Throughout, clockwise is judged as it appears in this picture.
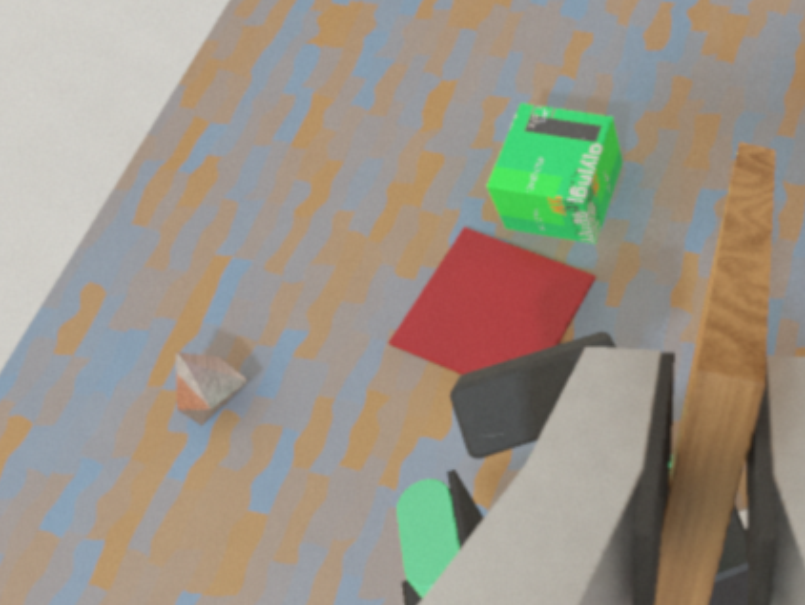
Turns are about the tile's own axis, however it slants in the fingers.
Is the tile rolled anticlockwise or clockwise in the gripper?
clockwise

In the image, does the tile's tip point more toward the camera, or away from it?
away
